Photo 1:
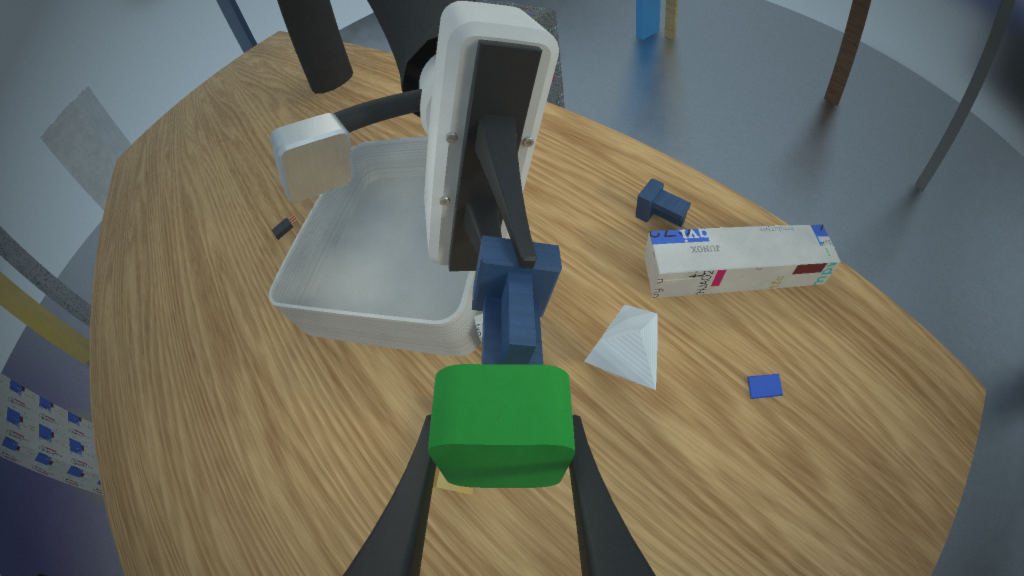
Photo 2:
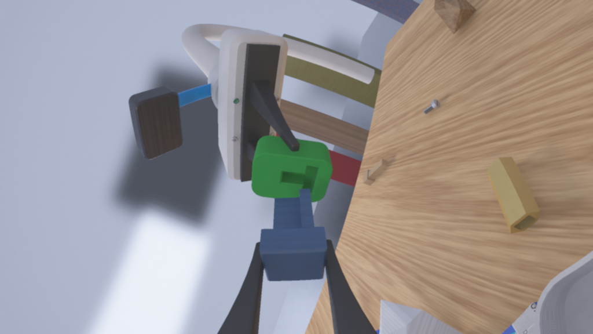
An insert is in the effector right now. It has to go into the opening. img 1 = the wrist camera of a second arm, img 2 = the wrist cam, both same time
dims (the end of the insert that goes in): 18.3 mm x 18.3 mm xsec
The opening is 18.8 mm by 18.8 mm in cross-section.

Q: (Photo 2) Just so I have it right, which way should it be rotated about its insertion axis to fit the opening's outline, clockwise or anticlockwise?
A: Clockwise
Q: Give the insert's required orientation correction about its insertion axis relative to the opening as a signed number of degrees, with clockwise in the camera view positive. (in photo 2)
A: 11°
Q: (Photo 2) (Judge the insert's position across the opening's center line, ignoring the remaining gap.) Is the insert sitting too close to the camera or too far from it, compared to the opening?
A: Too far
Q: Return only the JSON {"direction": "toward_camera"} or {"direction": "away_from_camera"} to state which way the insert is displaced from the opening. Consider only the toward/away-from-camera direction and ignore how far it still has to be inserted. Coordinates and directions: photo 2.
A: {"direction": "away_from_camera"}
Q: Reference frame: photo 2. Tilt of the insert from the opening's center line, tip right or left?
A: Left
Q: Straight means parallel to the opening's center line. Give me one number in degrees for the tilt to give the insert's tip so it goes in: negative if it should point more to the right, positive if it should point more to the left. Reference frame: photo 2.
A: -2°
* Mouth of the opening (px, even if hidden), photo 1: (499, 409)
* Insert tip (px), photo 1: (516, 362)
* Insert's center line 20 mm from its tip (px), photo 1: (514, 308)
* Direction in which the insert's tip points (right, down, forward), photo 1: [0.02, 0.75, -0.66]
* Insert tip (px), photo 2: (292, 202)
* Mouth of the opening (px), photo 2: (298, 179)
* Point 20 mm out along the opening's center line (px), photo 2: (299, 205)
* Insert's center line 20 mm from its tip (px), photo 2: (293, 232)
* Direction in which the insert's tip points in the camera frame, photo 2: [-0.03, -0.59, 0.80]
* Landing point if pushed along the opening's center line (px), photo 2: (292, 185)
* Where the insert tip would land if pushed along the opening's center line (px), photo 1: (516, 405)
